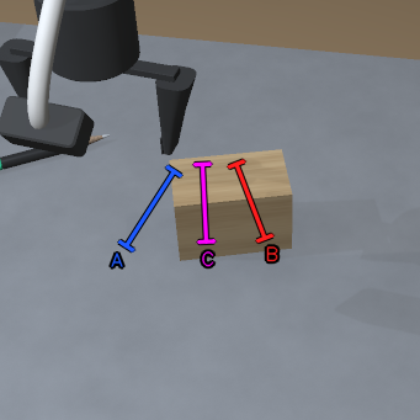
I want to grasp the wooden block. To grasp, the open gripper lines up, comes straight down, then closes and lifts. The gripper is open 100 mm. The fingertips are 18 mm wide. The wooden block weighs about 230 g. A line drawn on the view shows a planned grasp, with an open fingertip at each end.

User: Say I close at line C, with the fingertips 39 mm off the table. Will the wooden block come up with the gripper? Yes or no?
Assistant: Yes
